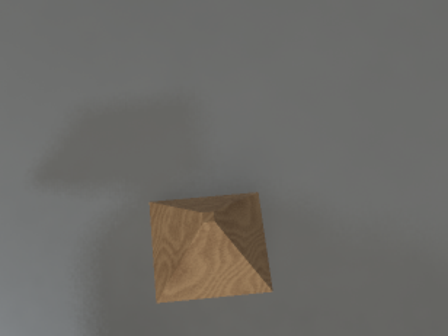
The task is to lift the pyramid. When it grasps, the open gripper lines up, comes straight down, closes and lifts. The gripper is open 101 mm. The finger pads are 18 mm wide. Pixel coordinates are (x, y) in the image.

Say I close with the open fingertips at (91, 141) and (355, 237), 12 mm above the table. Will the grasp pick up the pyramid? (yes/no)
no
